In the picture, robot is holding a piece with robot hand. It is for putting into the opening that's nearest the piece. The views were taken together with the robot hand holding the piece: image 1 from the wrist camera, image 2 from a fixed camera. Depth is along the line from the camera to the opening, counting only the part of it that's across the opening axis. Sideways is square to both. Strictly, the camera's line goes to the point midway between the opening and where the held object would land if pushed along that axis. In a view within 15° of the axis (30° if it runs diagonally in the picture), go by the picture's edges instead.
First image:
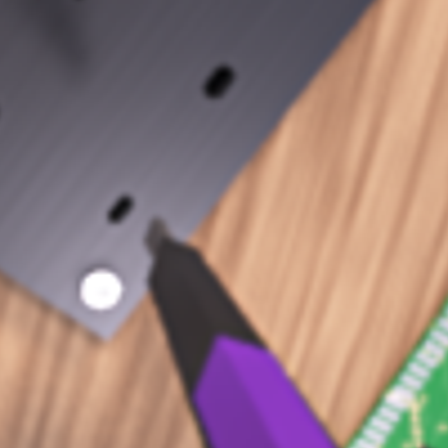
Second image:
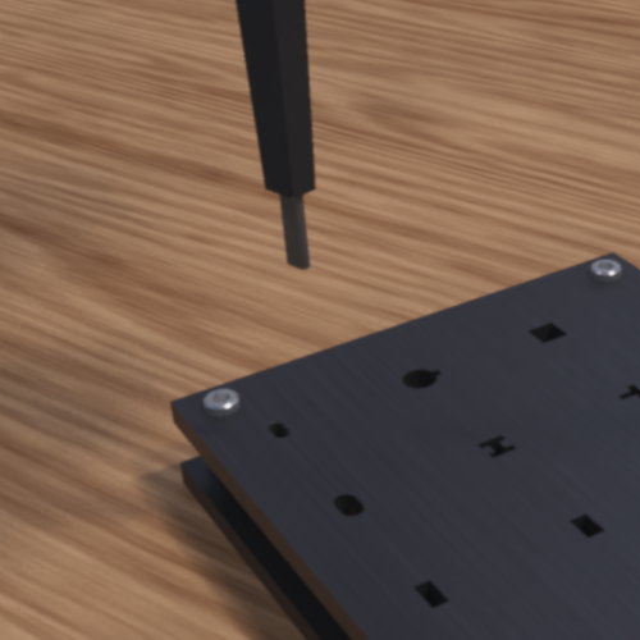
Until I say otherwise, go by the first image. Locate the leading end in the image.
(153, 231)

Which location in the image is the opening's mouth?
(120, 210)

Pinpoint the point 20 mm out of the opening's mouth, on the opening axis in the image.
(145, 262)

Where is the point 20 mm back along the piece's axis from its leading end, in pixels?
(188, 296)

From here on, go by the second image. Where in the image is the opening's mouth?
(278, 429)

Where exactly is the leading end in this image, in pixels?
(298, 264)

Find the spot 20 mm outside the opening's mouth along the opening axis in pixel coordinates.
(262, 301)

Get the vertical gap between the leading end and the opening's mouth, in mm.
26

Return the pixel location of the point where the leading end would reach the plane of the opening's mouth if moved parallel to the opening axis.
(317, 436)

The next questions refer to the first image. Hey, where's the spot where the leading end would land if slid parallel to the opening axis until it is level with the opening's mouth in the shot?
(119, 166)

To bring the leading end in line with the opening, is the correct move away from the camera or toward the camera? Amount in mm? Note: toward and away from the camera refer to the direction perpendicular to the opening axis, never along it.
5 mm away

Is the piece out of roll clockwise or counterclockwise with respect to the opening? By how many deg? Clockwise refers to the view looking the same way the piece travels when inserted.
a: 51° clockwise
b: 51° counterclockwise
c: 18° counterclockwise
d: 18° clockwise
c

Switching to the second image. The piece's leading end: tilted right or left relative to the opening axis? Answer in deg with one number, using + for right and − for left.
0
